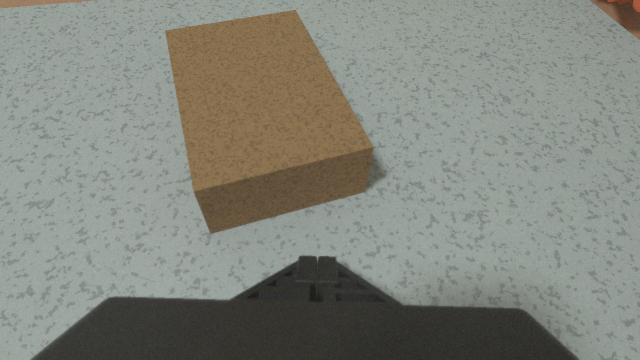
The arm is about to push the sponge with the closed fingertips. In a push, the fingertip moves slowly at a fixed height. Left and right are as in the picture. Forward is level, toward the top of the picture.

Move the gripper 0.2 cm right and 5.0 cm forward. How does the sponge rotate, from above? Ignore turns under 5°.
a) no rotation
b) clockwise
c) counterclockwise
c

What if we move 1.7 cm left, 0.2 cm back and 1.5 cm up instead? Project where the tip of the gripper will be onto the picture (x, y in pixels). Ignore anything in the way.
(266, 259)

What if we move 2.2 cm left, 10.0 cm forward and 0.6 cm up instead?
(274, 80)

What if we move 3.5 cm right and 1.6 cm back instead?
(421, 317)
